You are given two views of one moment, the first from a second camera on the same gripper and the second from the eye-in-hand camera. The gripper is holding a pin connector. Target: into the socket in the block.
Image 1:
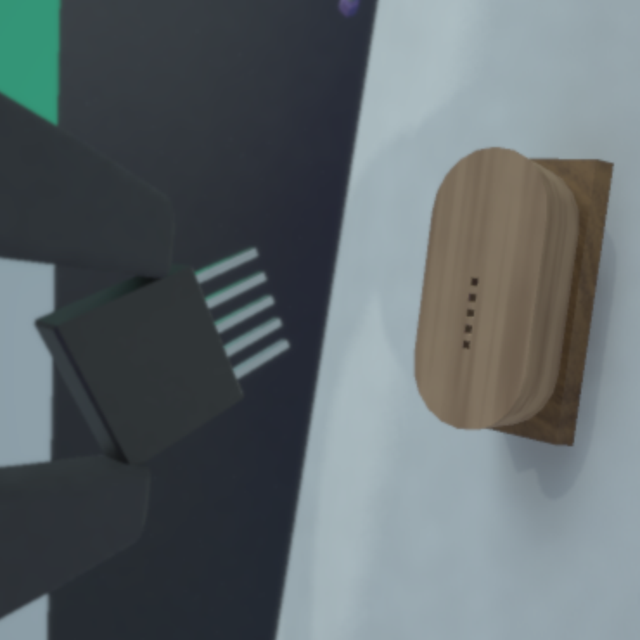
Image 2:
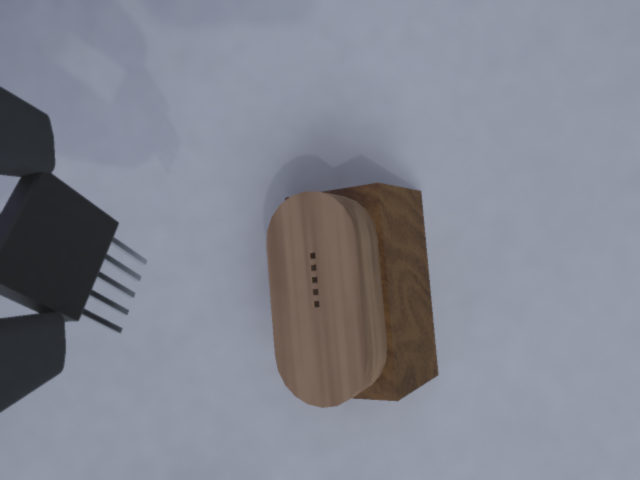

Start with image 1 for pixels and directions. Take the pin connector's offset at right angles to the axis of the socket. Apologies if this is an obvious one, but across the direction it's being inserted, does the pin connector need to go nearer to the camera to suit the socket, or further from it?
further
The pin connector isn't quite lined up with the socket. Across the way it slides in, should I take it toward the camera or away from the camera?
away
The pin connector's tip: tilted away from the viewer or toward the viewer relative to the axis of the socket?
toward
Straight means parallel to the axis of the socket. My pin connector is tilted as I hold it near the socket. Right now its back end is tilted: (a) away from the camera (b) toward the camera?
a
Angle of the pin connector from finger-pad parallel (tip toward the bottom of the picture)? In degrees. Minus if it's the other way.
-29.8
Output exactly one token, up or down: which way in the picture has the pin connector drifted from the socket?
down
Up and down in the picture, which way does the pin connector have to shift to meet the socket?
Up
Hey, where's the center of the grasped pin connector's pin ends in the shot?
(270, 299)
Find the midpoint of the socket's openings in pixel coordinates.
(470, 313)
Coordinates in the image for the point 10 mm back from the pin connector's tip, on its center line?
(184, 345)
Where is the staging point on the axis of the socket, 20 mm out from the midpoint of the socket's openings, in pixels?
(389, 303)
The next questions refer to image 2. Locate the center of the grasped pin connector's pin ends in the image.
(132, 295)
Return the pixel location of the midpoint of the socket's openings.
(314, 279)
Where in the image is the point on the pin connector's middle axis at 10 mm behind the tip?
(74, 261)
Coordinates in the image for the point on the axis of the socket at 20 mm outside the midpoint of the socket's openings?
(258, 287)
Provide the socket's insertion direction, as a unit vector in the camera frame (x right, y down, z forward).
[0.47, 0.00, 0.88]
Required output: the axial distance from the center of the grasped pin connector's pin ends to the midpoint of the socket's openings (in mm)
43
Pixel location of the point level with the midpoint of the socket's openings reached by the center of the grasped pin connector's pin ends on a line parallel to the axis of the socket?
(296, 276)
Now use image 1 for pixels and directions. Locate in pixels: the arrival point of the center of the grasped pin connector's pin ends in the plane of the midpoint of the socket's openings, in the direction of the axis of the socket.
(491, 323)
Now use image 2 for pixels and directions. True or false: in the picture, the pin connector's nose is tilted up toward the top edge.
False
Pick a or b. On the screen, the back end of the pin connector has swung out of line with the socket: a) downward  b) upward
b
